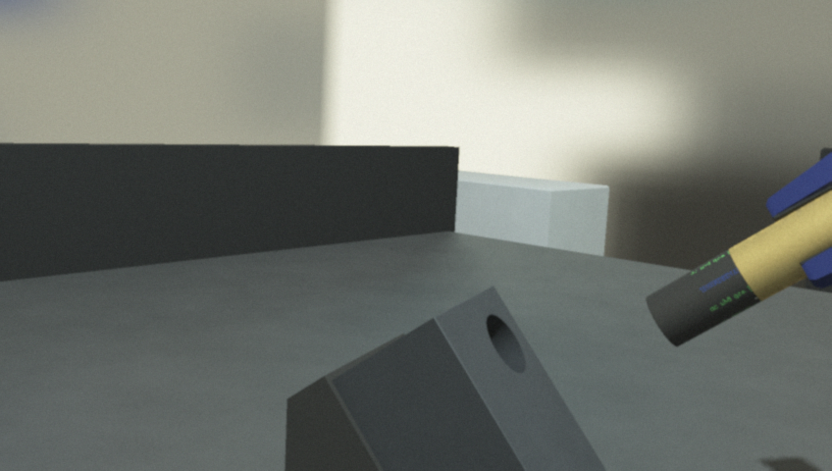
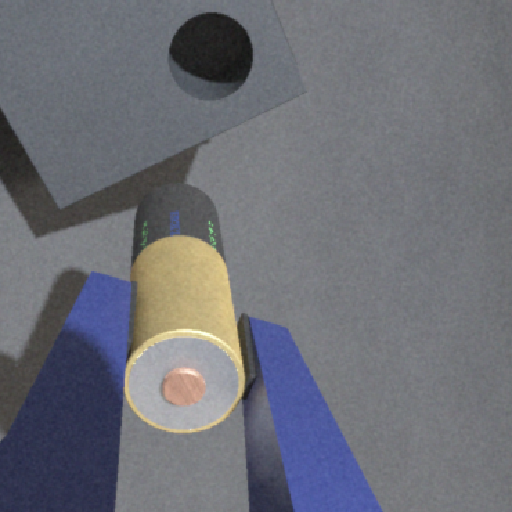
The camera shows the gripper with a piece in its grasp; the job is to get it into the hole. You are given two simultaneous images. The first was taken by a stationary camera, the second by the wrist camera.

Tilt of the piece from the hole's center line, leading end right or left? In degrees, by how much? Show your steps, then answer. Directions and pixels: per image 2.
Leading end at [176, 222]
50 mm back along its center line: [181, 335]
If it were straight, that would be at [178, 334]
The difference has a component of 3.5 px right
At about 6.07 px/mm, that's 3.5 / 6.07 = 0.6 mm
Its back end leans asin(0.6 / 50) = 1° that way, so its leading end points left
=> left, 1 degree
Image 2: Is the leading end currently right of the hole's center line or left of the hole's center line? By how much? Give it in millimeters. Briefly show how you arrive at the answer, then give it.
Leading end at [176, 222], hole at [210, 57]
Gap along the axis ≈ 40.9 mm
Pushed straight in, it lands at [175, 164]
Its miss has a component of 32.9 px left
Scale that way ≈ 3.96 px/mm
Offset = 32.9 / 3.96 = 8.3 mm
=> left, 8.3 mm
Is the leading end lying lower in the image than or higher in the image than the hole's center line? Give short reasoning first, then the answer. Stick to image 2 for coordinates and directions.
Leading end at [176, 222], hole at [210, 57]
Gap along the axis ≈ 40.9 mm
Pushed straight in, it lands at [175, 164]
Its miss has a component of 107.4 px down in the image
Scale that way ≈ 3.97 px/mm
Offset = 107.4 / 3.97 = 27.1 mm
=> lower
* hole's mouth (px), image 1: [506, 343]
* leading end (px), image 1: [661, 321]
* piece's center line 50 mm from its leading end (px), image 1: [809, 239]
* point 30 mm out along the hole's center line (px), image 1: [586, 297]
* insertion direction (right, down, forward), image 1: [-0.77, 0.51, 0.38]
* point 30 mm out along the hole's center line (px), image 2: [216, 84]
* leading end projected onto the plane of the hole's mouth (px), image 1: [554, 380]
